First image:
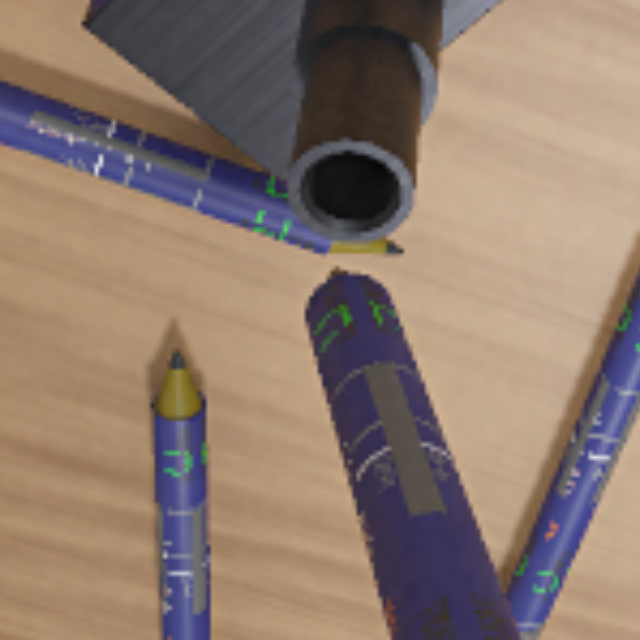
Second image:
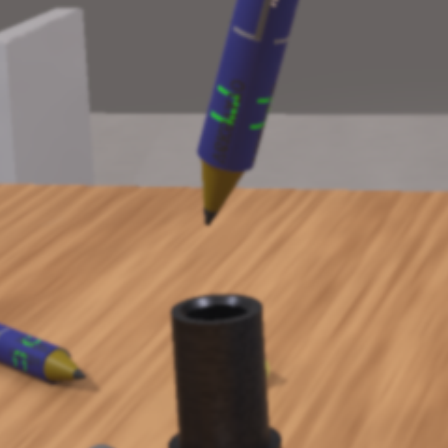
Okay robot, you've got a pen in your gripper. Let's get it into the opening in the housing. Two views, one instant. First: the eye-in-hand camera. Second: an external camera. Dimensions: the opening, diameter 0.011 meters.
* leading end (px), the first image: [335, 271]
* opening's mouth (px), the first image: [350, 192]
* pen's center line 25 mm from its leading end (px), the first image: [363, 357]
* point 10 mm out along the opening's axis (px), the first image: [344, 240]
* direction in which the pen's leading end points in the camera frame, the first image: [-0.22, -0.35, 0.91]
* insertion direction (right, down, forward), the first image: [0.00, -0.60, 0.80]
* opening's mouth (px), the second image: [216, 308]
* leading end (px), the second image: [207, 224]
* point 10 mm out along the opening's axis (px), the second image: [213, 253]
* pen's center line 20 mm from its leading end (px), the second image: [234, 123]
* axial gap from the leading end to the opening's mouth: 1.52 cm
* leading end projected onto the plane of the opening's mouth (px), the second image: [212, 307]
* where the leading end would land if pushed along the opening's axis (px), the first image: [345, 196]

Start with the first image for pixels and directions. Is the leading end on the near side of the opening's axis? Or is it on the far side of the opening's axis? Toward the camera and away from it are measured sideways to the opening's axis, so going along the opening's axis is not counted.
far side

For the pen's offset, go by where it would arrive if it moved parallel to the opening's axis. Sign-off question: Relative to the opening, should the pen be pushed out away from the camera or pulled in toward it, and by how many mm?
In toward the camera, 0.7 mm

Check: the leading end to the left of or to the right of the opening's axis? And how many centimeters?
0.07 cm left

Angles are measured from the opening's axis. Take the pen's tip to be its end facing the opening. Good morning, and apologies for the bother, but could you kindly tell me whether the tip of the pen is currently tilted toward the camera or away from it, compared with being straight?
Away

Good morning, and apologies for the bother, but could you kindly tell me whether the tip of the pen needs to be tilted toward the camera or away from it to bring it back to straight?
Toward

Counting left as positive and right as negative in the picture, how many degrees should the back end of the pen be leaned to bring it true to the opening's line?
10°
